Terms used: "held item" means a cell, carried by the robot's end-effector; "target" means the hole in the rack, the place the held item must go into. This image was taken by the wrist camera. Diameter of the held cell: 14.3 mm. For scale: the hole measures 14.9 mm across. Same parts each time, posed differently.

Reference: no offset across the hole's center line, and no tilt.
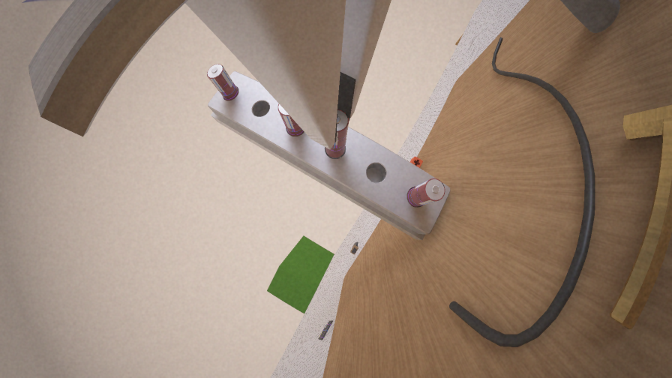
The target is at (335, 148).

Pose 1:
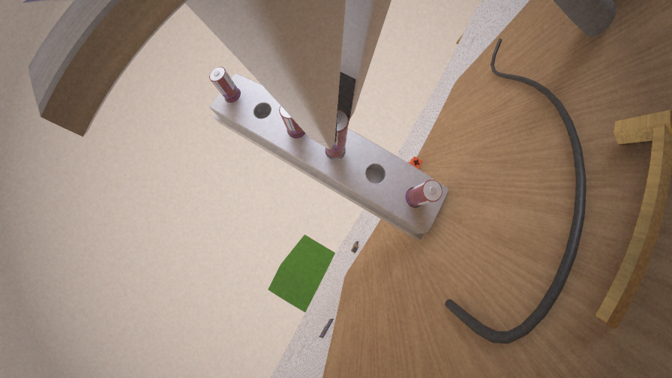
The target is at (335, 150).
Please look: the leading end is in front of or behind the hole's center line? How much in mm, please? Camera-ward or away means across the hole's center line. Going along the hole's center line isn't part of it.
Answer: 0.2 mm in front
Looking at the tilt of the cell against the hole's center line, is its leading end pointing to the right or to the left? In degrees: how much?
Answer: 0 deg
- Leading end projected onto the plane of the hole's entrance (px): (335, 150)

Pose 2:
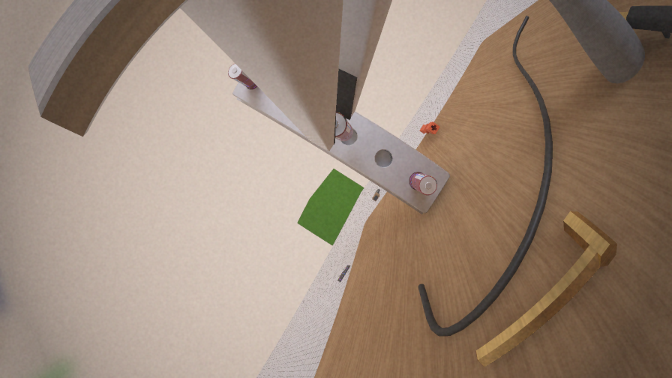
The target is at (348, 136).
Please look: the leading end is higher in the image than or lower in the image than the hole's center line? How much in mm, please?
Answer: 1.3 mm higher
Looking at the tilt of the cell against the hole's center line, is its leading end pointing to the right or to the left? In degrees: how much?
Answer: 2 deg right
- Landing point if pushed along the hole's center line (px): (346, 134)

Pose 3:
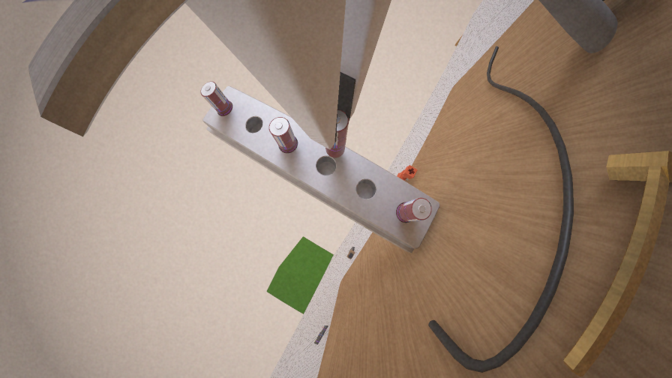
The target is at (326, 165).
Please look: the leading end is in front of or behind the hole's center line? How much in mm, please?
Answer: 10.8 mm behind
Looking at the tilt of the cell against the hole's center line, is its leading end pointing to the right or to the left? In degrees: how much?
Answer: 0 deg
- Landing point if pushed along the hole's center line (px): (335, 151)

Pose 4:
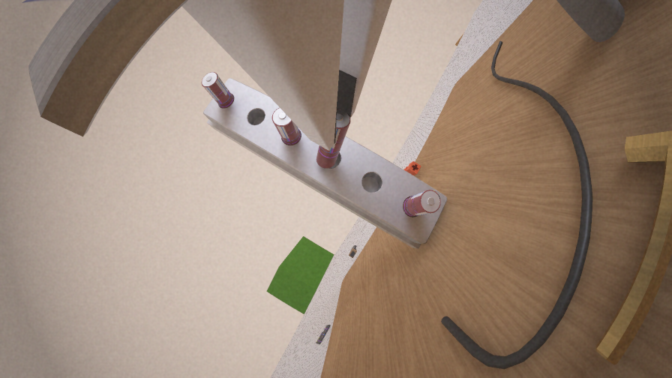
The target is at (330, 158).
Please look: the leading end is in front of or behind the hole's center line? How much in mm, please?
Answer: 1.7 mm in front
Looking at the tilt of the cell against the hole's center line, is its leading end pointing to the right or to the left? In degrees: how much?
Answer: 10 deg left
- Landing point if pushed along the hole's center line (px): (325, 160)

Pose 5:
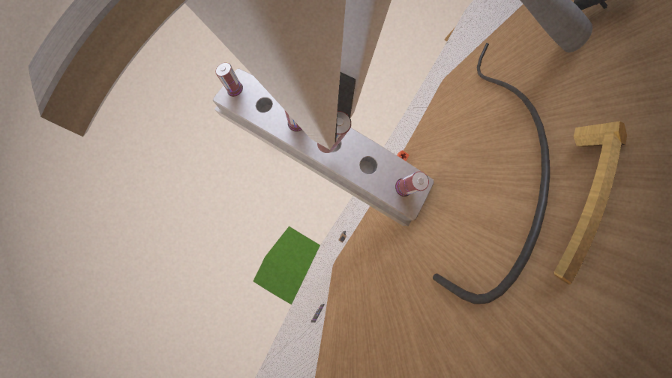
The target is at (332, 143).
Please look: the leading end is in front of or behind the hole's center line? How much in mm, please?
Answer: 7.6 mm in front
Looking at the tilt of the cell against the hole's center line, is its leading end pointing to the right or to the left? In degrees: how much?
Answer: 6 deg left
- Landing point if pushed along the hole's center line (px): (325, 151)

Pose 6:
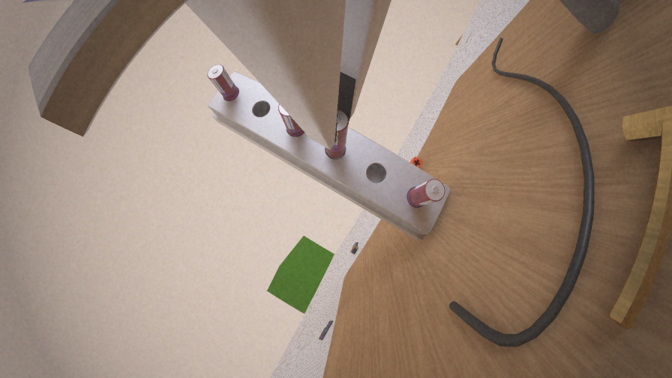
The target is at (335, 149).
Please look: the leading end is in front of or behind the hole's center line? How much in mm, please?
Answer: 0.1 mm behind
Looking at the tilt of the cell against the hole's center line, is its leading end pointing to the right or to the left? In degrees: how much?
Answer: 0 deg
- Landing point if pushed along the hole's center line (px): (335, 149)

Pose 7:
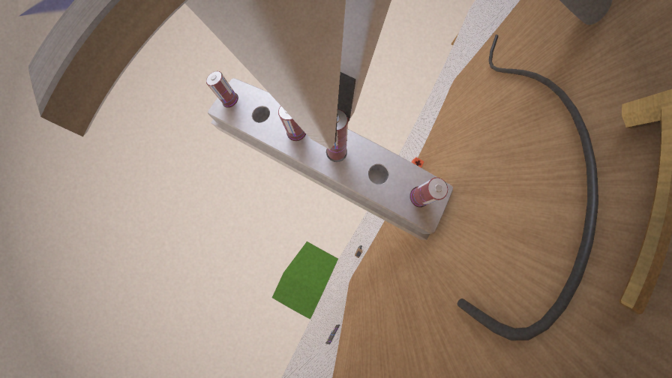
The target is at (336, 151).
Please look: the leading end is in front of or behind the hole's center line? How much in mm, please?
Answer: 0.2 mm behind
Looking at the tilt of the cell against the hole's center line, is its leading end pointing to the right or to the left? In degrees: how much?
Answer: 1 deg right
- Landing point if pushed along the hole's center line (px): (336, 151)
